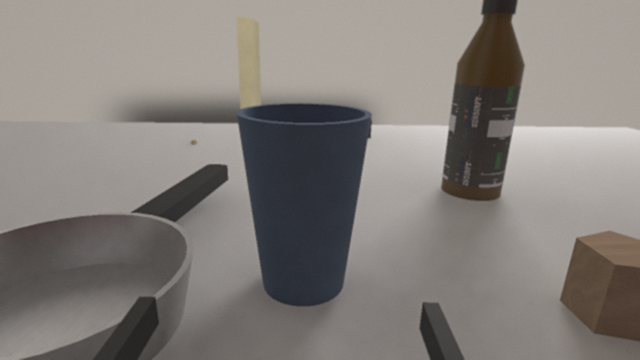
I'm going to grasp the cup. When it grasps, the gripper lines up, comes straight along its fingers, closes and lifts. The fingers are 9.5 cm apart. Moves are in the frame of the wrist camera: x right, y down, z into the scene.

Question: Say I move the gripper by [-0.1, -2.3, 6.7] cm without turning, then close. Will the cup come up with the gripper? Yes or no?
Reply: No

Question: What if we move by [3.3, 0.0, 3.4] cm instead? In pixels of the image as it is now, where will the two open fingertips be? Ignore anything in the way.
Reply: [264, 282] and [473, 286]

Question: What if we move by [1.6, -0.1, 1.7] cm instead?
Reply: [216, 290] and [448, 294]

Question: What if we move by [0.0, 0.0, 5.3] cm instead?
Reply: [203, 273] and [392, 276]
